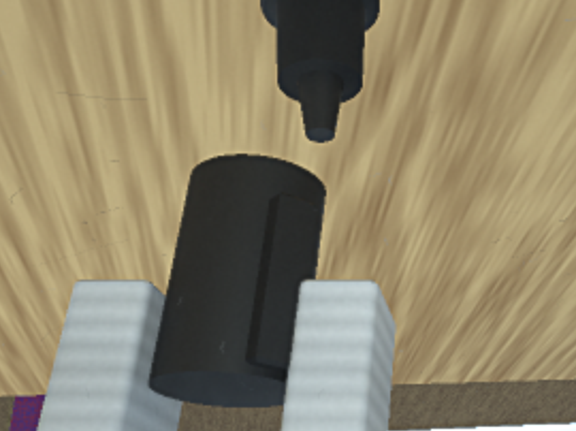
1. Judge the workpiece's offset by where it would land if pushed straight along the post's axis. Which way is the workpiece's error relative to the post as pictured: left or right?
Left
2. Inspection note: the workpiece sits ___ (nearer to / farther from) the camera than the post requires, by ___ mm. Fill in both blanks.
Nearer to, 6 mm
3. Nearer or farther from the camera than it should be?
nearer
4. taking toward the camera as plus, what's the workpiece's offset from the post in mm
+6 mm
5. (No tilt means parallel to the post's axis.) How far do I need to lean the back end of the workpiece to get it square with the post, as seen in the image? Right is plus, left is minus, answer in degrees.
6°
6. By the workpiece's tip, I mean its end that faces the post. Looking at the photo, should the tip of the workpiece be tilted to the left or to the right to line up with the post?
To the left.
